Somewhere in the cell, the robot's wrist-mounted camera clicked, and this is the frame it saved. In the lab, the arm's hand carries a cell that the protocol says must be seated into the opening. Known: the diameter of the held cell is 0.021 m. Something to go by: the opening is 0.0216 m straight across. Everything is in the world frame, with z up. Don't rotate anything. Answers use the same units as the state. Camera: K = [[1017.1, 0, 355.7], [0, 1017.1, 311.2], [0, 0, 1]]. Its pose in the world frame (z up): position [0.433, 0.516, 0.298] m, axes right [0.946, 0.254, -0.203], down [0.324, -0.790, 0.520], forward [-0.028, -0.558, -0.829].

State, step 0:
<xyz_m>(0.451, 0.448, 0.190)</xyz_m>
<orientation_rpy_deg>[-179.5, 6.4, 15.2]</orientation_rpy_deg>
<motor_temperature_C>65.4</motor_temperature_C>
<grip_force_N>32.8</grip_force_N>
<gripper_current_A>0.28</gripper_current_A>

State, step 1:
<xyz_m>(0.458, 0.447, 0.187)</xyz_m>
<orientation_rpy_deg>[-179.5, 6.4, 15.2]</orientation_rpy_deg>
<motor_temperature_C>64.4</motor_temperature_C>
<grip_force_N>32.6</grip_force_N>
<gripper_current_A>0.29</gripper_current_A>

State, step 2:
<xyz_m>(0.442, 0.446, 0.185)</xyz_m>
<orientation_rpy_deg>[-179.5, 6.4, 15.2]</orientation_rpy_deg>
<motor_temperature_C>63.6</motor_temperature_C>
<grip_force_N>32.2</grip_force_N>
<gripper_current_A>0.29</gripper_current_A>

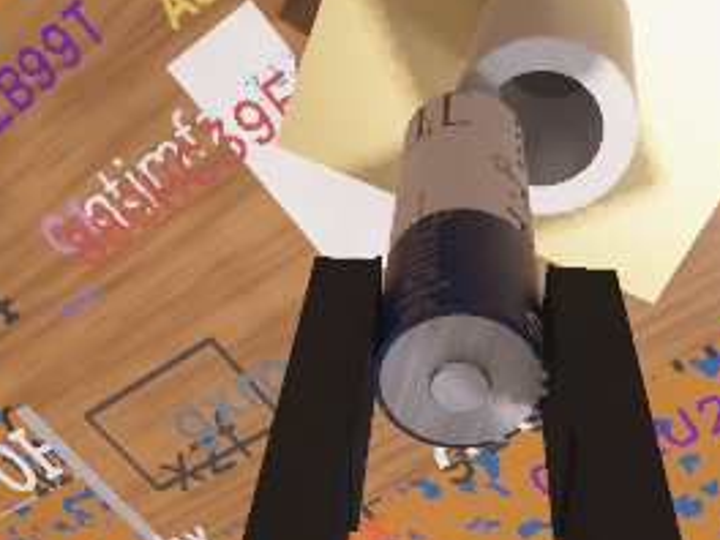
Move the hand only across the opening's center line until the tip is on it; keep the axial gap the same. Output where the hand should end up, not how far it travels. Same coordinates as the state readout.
(0.454, 0.452, 0.185)

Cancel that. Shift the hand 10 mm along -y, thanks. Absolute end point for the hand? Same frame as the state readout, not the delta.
(0.442, 0.436, 0.185)

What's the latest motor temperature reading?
63.6 C

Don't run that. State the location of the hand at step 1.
(0.458, 0.447, 0.187)
